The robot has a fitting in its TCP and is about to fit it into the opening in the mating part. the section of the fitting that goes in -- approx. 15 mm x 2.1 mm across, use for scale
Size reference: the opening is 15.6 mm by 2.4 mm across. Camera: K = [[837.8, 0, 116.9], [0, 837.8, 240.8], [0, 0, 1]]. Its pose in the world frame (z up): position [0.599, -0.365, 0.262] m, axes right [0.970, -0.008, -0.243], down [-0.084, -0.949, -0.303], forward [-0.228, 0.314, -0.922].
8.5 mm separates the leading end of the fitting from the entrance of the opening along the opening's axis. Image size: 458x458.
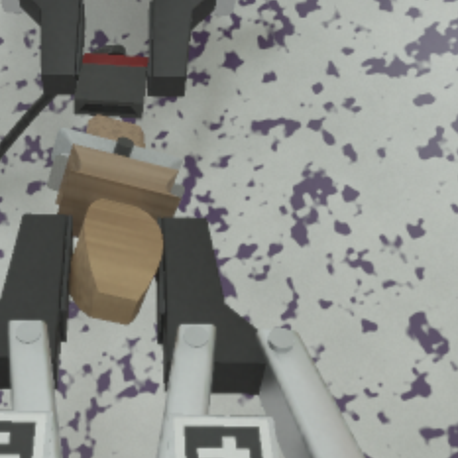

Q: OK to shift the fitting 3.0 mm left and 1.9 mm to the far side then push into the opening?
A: Not yet. Swing the fitting's tail end 4 degrees left and 5 degrees to the far side, pivoting on its tip. Twist it 15 degrees counterclockwise, as seen from its tail end. Then make that move, and push it straight in.
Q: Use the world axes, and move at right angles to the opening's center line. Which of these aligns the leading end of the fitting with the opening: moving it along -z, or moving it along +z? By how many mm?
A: -z, 0.6 mm
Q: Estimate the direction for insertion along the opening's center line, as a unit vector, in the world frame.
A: [-0.03, 0.87, -0.50]
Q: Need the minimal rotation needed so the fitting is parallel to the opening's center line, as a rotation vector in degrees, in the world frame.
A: [3, -3, -5]
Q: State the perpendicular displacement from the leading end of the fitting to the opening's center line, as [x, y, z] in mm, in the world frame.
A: [-3.5, -0.4, -0.6]
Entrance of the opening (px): [108, 108]
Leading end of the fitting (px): [117, 123]
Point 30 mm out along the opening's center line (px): [95, 179]
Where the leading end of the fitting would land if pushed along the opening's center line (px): [120, 104]
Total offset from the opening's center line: 3.5 mm
